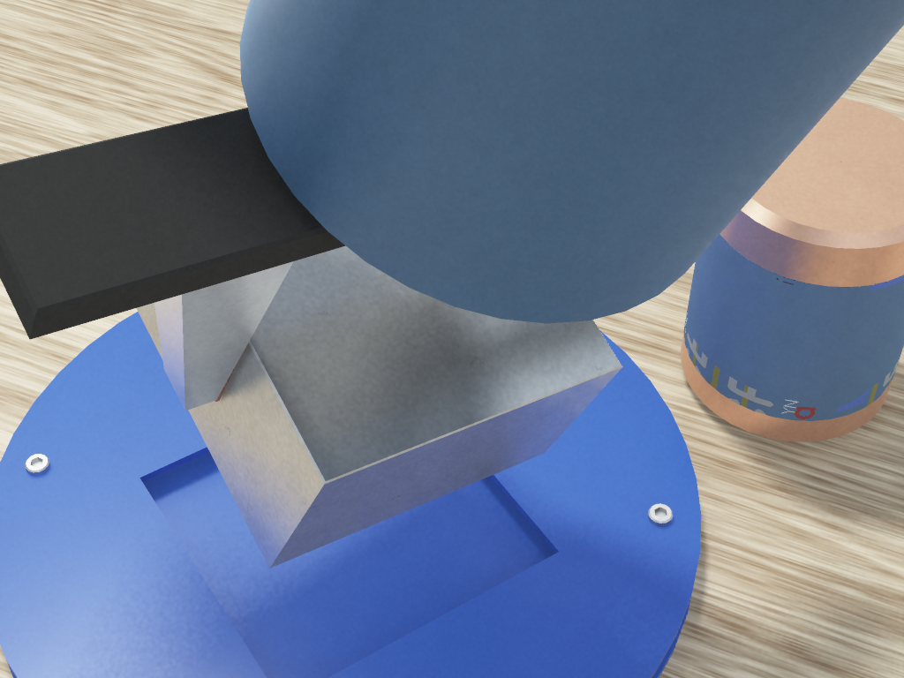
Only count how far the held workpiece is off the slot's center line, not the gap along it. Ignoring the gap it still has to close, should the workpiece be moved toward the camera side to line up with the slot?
No
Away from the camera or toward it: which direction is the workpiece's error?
Toward the camera.
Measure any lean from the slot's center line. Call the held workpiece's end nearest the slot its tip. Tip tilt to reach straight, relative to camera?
14.6° toward the camera.
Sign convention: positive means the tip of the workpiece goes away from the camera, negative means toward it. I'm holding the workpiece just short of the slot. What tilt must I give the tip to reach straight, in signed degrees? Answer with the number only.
-14.6
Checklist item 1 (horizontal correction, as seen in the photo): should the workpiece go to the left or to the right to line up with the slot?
Left
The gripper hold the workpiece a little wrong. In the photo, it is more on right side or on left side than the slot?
Right side
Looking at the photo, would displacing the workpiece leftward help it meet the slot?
Yes
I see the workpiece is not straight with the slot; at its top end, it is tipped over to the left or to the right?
It is tipped to the right.
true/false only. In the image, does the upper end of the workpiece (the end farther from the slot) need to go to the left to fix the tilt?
true
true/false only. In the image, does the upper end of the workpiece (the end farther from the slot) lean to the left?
false
